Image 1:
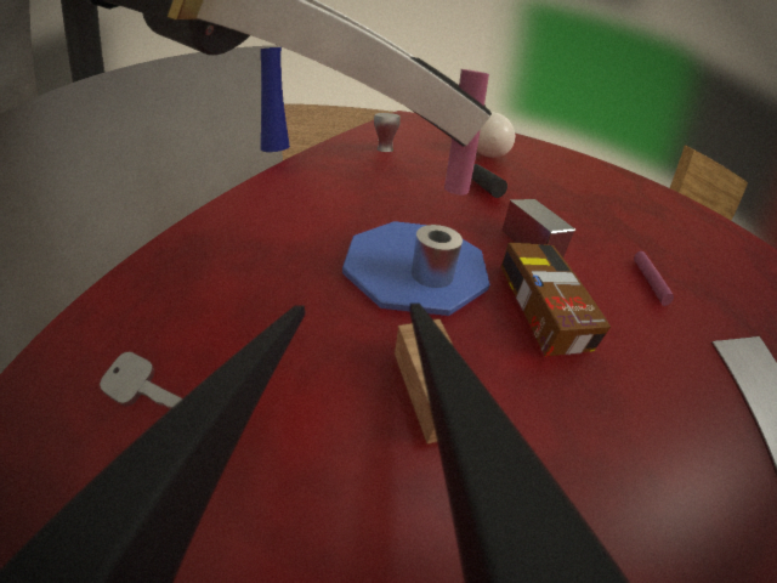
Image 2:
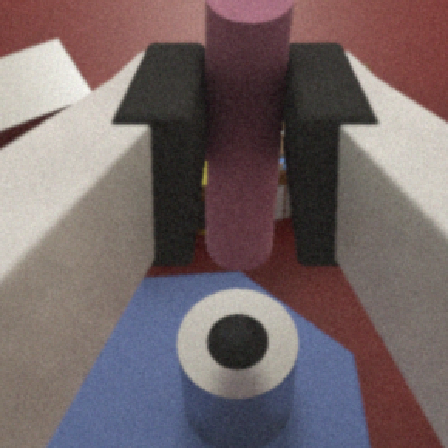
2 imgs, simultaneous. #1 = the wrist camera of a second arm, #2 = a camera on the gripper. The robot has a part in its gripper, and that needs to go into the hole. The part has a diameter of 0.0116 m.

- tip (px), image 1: (456, 189)
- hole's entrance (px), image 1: (439, 236)
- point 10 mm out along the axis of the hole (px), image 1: (442, 219)
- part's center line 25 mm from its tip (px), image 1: (465, 138)
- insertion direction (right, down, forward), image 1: [-0.05, 0.77, 0.64]
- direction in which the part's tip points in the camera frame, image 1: [-0.05, 0.75, 0.66]
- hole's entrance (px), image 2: (237, 341)
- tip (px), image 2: (239, 243)
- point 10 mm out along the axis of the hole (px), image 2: (237, 314)
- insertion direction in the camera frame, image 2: [0.00, 0.70, 0.72]
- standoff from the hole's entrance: 27.0 mm
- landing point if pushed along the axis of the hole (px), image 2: (240, 323)
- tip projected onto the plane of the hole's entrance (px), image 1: (447, 238)
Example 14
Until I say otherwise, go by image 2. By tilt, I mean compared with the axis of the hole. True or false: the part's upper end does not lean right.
false
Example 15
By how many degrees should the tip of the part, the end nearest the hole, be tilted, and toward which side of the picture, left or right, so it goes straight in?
2° to the right
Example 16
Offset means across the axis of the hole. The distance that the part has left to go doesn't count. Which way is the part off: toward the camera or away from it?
Away from the camera, 4.0 mm.
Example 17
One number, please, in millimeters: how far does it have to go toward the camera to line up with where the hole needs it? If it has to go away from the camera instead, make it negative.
+4.0 mm
